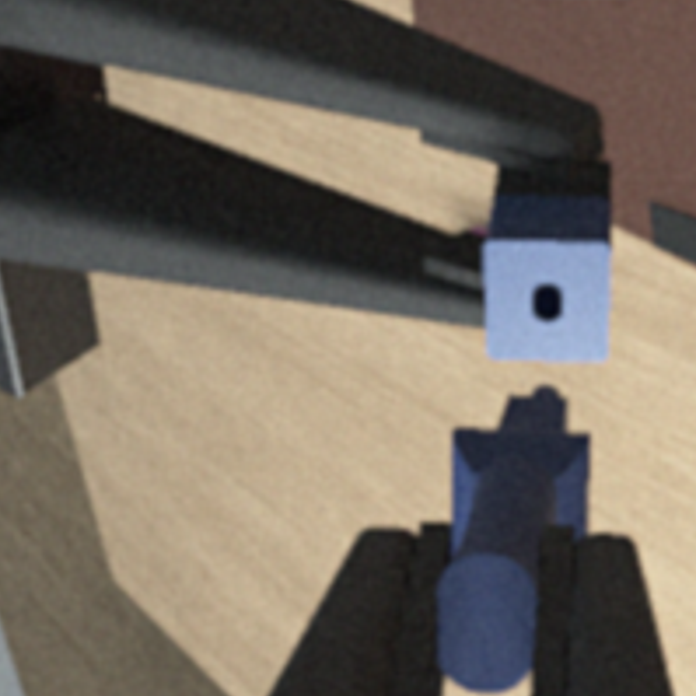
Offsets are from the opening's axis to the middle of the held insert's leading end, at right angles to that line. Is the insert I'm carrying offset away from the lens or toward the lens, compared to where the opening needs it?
It's offset toward the lens.
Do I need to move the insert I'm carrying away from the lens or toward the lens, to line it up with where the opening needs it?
I need to move it away from the lens.
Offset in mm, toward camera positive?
6.1 mm
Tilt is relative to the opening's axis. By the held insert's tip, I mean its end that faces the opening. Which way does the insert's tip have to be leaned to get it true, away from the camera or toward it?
Toward
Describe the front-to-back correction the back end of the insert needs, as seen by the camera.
Leaning away from the camera
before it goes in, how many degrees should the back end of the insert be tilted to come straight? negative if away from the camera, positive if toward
-18°
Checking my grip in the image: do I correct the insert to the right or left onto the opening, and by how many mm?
Left, 0.7 mm
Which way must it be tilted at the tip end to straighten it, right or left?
left
